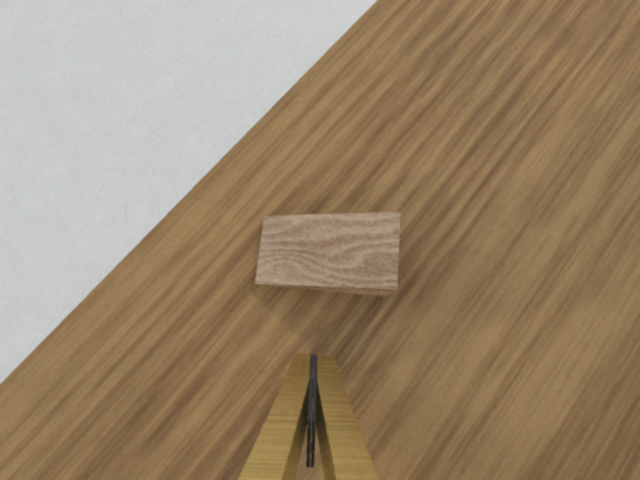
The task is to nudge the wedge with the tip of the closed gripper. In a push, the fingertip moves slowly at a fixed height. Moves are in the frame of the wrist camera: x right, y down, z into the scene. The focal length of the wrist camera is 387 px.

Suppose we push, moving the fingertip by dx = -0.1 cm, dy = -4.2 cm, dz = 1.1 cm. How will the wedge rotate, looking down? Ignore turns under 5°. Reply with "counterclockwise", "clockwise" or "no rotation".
clockwise

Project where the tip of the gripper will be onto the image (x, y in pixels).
[310, 265]

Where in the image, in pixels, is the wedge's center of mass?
[341, 253]

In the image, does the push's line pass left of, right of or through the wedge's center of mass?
Left of it
